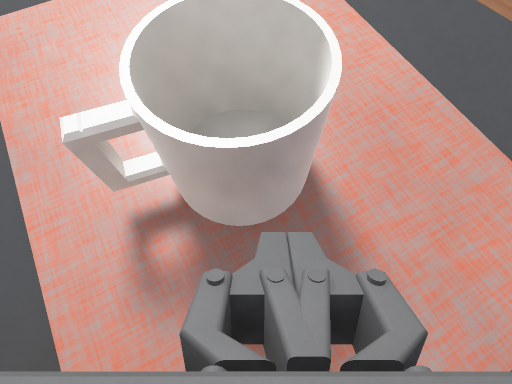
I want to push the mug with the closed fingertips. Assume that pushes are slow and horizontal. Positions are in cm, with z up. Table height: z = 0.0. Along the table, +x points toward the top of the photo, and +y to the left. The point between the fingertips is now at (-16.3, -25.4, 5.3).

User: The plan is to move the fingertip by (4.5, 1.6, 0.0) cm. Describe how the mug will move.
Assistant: It slides along with almost no turn.

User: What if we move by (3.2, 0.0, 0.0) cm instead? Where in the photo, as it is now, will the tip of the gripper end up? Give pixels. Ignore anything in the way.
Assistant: (282, 172)

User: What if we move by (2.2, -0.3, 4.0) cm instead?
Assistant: (307, 130)

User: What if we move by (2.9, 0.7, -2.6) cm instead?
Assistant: (261, 203)

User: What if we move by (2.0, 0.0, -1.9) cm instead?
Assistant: (279, 217)
